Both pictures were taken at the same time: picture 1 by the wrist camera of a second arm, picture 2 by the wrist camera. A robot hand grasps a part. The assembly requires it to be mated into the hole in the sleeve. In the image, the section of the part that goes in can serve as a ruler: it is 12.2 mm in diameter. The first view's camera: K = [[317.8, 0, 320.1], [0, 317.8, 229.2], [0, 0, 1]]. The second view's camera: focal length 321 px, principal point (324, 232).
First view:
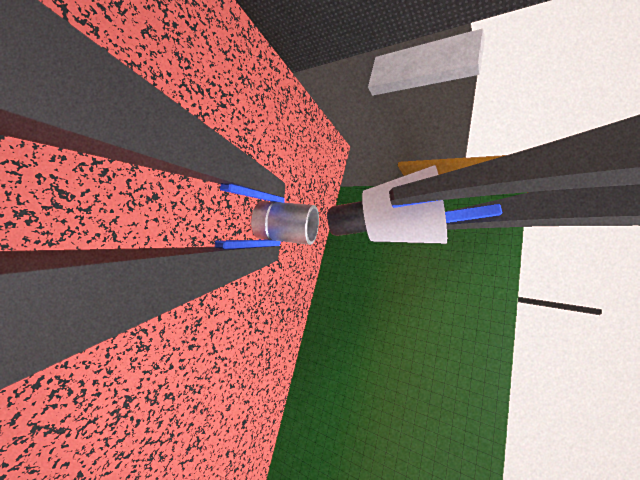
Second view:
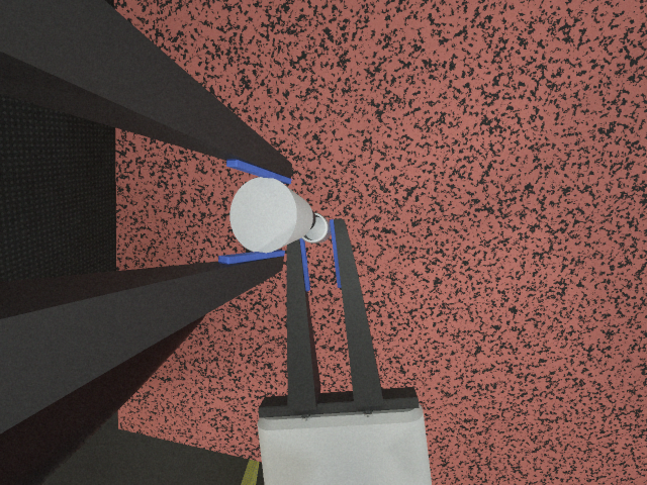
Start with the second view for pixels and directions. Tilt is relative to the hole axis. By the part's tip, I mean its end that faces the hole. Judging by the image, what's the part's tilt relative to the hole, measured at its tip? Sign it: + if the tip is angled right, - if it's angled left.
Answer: 14°

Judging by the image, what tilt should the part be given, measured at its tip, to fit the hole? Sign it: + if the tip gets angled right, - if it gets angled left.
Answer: -14°

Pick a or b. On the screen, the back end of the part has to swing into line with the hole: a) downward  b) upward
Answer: b

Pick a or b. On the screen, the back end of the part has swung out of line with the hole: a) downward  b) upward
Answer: a

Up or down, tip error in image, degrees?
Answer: Up 2°

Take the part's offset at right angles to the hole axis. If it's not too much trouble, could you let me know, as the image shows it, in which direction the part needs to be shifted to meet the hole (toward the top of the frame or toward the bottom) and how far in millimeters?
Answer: Toward the bottom of the frame, 3.8 mm

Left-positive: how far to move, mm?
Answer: -2.5 mm

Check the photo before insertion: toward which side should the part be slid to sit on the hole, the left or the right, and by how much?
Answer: The right, 2.5 mm
